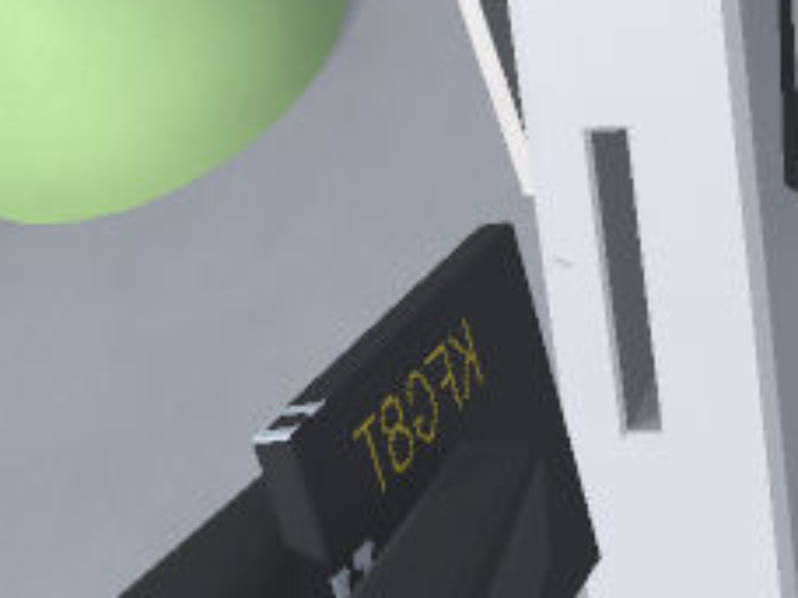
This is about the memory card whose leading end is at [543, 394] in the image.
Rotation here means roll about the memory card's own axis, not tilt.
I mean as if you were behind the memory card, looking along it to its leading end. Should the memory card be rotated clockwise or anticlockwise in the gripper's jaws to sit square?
clockwise

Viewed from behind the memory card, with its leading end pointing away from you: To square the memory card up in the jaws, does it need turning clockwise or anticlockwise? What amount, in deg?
clockwise, 10°

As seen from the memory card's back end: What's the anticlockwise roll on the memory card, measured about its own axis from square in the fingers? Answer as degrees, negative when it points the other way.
10
